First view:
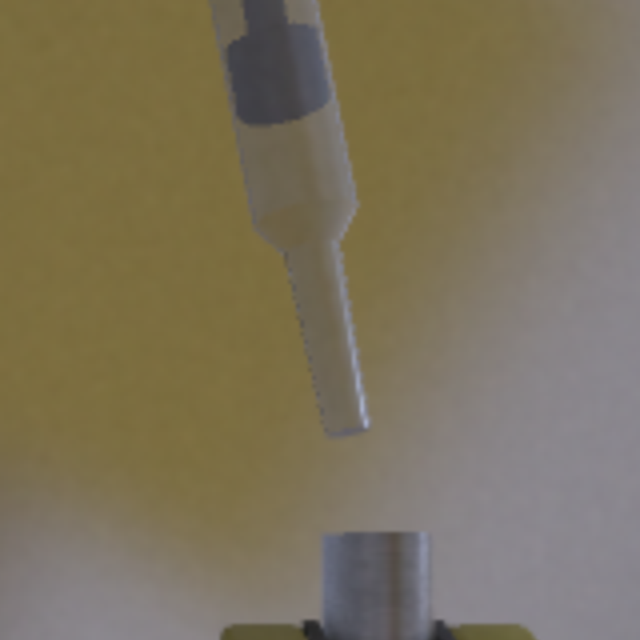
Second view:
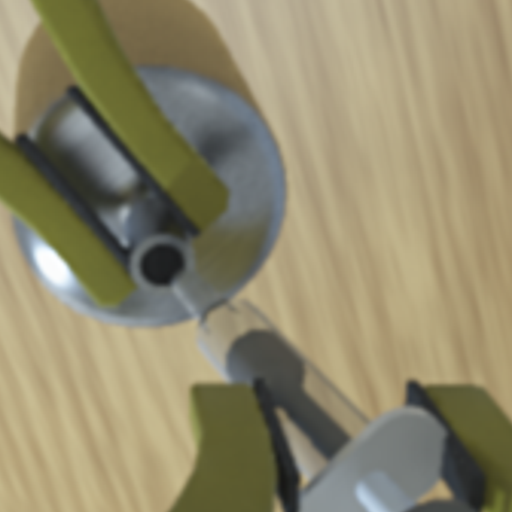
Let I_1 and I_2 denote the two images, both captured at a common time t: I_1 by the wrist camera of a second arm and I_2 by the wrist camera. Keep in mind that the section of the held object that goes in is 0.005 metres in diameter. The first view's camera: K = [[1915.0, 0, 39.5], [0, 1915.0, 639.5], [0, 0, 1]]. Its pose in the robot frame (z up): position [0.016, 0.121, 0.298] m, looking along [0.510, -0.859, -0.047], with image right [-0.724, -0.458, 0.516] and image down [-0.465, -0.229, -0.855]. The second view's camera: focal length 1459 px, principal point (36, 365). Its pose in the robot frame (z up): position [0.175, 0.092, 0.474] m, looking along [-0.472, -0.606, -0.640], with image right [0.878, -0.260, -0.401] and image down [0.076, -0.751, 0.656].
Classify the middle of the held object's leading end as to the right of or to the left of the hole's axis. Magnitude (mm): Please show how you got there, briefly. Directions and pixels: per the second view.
Tip at (185, 282), hole at (162, 265)
Gap along the axis ≈ 9.2 mm
Pushed straight in, it lands at (180, 260)
Its miss has a component of 18.2 px to the right
Scale that way ≈ 6.59 px/mm
Offset = 18.2 / 6.59 = 2.8 mm
=> Right, 2.8 mm
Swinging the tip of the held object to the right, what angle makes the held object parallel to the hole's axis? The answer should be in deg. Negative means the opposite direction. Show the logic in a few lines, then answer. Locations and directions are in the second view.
Tip at (185, 282)
50 mm back along its center line: (313, 421)
If it were straight, that would be at (225, 440)
The difference has a component of 90.6 px to the right
At about 8.72 px/mm, that's 90.6 / 8.72 = 10.4 mm
Its tail end leans asin(10.4 / 50) = 12° that way, so its tip points to the left
=> 12
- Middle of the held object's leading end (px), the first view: (348, 432)
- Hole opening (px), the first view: (377, 534)
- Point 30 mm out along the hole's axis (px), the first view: (378, 196)
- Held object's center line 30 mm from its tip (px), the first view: (285, 113)
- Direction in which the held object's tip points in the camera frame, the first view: [0.17, 0.98, -0.10]
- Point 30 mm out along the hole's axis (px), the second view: (179, 344)
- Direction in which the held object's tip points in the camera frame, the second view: [-0.20, -0.37, 0.90]
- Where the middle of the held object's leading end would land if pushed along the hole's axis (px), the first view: (347, 535)
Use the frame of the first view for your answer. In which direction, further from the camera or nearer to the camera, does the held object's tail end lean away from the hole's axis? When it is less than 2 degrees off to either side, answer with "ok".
Further
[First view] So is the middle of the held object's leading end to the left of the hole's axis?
Yes
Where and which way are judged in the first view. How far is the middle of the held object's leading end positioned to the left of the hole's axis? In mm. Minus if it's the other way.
2.6
